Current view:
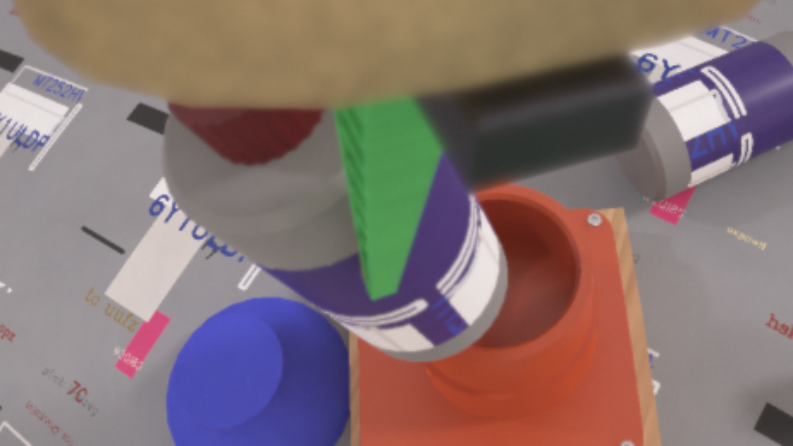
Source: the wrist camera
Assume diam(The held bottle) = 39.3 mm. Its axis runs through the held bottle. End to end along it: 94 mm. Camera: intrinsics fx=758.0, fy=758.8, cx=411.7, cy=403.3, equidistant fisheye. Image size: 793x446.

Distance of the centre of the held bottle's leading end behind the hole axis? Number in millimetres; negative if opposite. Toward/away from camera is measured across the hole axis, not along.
-2.8

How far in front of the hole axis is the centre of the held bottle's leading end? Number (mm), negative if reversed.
+2.8

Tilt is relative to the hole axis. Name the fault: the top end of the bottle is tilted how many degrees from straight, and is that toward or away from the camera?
4 degrees toward the camera

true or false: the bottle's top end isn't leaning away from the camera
true

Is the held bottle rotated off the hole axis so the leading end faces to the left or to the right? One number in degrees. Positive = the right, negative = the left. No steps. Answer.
+7

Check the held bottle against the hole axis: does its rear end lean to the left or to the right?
left
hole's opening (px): (492, 268)
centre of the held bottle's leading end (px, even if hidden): (427, 283)
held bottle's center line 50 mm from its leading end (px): (349, 196)
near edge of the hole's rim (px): (517, 341)
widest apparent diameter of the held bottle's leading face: 147 px
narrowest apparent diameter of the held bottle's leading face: 133 px
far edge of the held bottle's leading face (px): (407, 221)
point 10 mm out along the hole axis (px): (488, 249)
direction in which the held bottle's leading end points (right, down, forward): [0.30, 0.17, 0.94]
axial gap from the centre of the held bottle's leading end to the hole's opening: 8.3 mm
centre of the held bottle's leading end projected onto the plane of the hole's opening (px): (433, 297)
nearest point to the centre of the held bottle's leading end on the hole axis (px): (488, 252)
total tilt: 8 degrees
